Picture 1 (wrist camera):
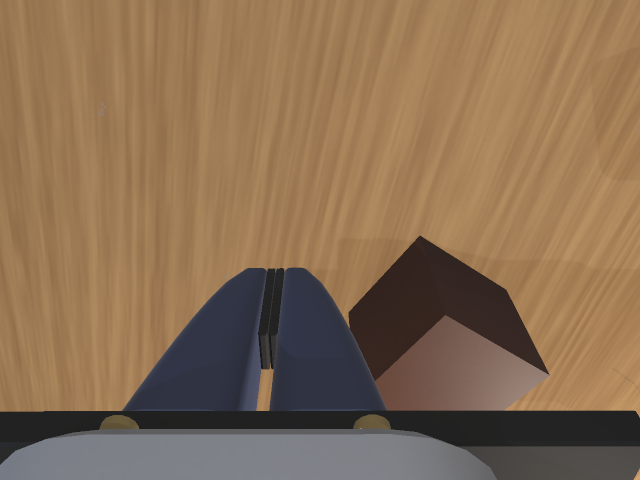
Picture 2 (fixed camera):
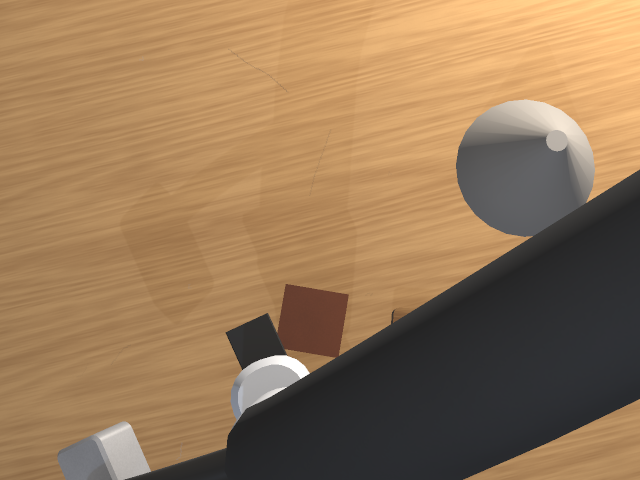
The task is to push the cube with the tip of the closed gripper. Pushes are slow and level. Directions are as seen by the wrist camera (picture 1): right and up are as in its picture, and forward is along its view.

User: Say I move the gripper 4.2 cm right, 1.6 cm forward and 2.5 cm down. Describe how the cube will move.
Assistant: It slides along with almost no turn.

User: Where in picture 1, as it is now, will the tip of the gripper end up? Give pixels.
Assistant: (440, 373)

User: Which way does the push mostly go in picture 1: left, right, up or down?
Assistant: right

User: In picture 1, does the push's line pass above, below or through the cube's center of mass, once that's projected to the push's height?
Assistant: Through it
